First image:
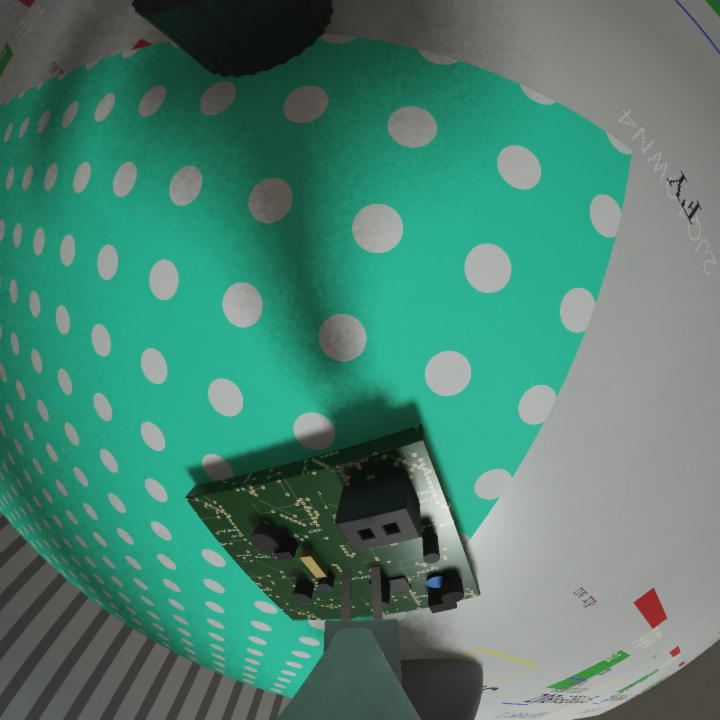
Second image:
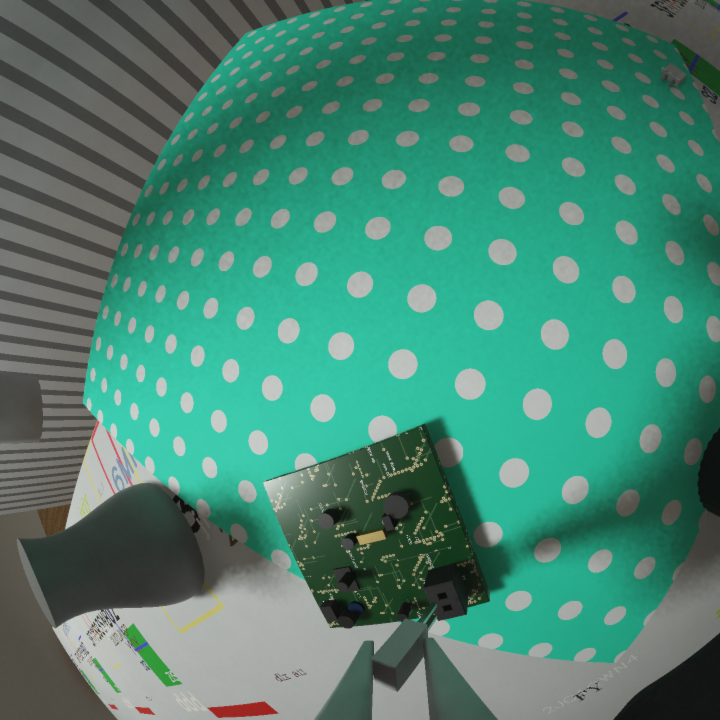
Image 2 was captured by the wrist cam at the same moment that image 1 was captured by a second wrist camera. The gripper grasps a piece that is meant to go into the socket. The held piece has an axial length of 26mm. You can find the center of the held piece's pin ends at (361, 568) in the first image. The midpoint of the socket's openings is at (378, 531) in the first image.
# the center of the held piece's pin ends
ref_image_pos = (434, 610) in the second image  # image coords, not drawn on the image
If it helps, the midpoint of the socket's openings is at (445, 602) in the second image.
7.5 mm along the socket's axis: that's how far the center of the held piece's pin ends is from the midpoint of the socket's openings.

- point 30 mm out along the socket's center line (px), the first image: (362, 682)
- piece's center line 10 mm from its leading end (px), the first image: (362, 620)
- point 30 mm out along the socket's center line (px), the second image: (430, 674)
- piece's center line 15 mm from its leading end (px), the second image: (408, 646)
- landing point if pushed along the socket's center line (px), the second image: (437, 595)
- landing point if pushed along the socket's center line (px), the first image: (365, 539)
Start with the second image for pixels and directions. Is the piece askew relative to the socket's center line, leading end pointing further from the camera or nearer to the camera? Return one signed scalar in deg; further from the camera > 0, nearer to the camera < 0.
-8
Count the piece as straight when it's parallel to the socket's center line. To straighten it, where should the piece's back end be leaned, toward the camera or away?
It should be leaned toward the camera.
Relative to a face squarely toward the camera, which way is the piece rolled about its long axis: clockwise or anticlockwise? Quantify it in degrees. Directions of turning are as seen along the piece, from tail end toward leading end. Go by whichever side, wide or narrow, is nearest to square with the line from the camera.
23 deg anticlockwise
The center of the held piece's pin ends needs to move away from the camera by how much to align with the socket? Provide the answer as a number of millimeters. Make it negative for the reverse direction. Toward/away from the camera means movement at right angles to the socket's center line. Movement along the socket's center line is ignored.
2.4
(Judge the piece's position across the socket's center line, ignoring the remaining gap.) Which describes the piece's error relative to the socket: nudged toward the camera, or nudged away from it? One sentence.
It's nudged toward the camera.
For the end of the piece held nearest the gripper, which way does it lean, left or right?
left
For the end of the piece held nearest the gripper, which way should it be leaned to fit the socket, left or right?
right
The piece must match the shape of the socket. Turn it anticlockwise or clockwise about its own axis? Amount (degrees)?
19 deg anticlockwise
